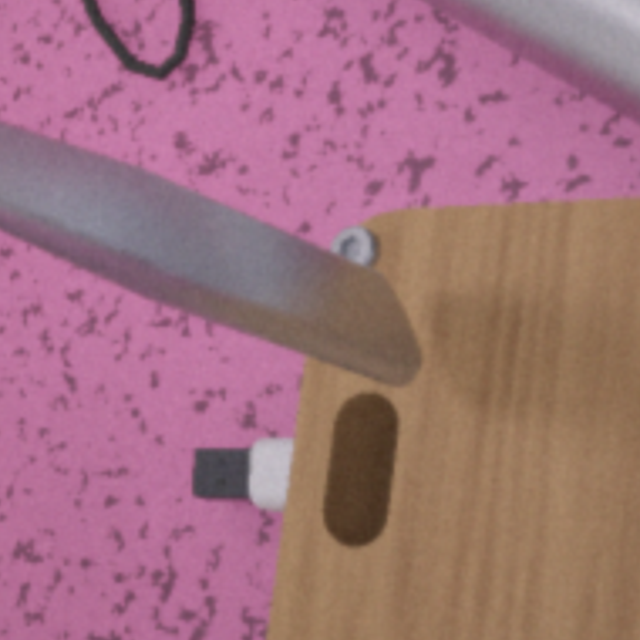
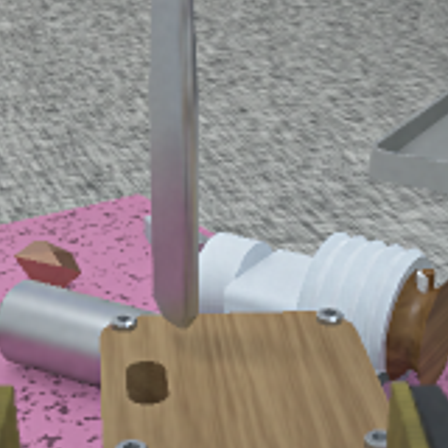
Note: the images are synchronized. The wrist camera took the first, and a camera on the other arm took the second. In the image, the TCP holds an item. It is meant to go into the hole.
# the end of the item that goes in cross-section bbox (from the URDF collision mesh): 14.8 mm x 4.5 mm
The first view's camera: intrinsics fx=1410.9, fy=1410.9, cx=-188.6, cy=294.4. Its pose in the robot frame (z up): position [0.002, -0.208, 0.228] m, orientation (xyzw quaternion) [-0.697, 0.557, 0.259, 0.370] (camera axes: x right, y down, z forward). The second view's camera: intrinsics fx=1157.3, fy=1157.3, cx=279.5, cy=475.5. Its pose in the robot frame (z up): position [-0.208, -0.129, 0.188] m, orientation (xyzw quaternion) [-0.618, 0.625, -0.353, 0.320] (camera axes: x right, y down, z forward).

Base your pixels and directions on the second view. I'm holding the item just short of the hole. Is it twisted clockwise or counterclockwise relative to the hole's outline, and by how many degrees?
Counterclockwise, 28 degrees.
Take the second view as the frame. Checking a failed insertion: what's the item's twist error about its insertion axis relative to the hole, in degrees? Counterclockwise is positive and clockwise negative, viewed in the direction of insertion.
28°
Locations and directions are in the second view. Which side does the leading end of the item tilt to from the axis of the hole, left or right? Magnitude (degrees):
0°
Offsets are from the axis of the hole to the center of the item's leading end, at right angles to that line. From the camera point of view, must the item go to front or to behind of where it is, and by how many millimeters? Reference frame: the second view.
To front, 16 mm
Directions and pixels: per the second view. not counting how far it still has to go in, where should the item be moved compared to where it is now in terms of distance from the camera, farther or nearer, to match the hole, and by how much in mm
nearer, 16 mm
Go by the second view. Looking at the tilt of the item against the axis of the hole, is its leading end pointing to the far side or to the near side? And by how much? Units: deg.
0°
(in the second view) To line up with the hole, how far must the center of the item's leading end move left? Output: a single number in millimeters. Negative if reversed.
6
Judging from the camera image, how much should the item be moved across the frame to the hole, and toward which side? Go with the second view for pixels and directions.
6 mm toward the left
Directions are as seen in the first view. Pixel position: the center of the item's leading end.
(403, 335)
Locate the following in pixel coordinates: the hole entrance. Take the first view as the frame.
(360, 468)
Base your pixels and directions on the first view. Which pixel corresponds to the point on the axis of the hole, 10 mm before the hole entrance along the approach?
(313, 455)
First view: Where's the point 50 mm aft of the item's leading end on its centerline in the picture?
(127, 225)
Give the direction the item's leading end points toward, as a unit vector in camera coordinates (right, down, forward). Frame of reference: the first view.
[0.77, 0.23, 0.60]
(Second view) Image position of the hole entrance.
(146, 382)
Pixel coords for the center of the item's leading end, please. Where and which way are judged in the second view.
(175, 321)
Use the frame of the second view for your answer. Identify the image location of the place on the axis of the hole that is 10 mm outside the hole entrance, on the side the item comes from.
(145, 339)
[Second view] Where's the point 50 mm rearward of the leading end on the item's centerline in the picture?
(173, 88)
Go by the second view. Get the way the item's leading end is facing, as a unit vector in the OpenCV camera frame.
[-0.04, 0.84, 0.55]
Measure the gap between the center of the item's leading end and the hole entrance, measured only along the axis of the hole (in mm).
7 mm
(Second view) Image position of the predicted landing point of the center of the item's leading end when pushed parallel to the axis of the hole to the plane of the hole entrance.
(176, 348)
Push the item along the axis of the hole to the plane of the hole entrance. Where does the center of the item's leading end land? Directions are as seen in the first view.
(431, 347)
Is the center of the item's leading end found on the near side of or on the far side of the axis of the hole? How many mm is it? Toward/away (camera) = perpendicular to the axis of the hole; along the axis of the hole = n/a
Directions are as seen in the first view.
Near side, 3 mm
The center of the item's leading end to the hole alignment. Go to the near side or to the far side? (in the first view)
Far side
